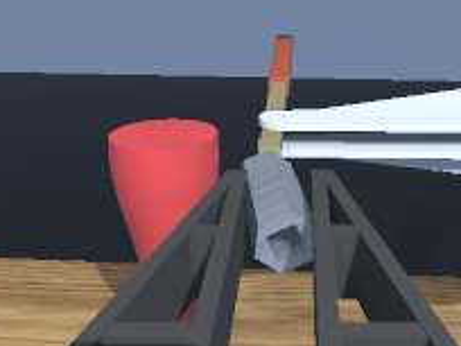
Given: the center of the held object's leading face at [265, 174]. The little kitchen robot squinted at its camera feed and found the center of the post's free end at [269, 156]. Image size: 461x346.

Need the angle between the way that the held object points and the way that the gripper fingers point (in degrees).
9.9
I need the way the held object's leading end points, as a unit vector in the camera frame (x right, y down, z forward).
[-0.17, -0.29, 0.94]
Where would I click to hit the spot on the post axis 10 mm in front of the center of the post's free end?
[267, 170]
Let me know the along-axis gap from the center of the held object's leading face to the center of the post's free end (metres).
0.0188
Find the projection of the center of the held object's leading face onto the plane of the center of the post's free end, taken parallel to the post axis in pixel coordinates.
[268, 148]
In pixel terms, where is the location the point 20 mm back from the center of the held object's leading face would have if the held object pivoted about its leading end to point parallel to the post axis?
[260, 208]
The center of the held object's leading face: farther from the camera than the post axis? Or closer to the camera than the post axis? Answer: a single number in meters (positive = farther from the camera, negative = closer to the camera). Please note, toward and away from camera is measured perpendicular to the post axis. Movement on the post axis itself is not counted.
-0.0025
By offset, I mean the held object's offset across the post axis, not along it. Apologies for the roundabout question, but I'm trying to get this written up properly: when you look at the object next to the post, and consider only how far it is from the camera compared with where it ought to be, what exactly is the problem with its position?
It's too close to the camera
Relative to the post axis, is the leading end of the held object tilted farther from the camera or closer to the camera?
Farther
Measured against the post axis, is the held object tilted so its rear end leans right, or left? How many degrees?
9.7° right
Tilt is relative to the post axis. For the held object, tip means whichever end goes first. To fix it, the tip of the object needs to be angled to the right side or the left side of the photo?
It needs to be angled to the right side.
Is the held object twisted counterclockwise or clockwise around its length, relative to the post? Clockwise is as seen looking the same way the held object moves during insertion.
Counterclockwise
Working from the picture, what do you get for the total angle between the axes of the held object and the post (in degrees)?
9.9
